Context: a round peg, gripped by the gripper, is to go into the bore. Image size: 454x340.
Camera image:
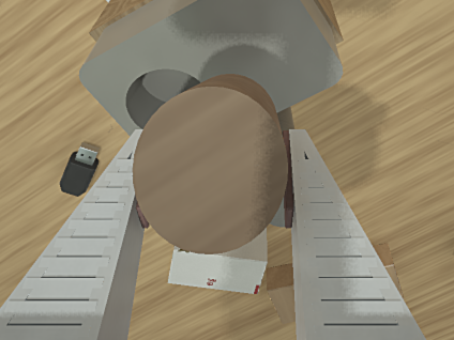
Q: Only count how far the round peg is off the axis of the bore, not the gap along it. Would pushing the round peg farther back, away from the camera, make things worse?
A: No
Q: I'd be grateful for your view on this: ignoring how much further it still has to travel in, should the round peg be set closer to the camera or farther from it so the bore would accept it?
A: farther
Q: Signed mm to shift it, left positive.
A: 19.9 mm
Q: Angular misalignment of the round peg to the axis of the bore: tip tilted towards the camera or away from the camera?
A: away
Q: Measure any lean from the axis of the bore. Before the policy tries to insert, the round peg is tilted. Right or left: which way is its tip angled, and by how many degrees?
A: Right, 7 degrees
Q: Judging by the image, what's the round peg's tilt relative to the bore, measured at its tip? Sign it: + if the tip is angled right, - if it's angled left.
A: 7°
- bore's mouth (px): (168, 104)
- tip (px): (229, 124)
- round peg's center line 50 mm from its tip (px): (210, 166)
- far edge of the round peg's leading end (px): (217, 175)
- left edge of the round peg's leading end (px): (181, 115)
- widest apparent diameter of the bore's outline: 86 px
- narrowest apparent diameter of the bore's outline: 68 px
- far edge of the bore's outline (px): (164, 137)
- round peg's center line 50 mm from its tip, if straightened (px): (214, 311)
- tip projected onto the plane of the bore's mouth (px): (232, 83)
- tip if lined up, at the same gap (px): (157, 147)
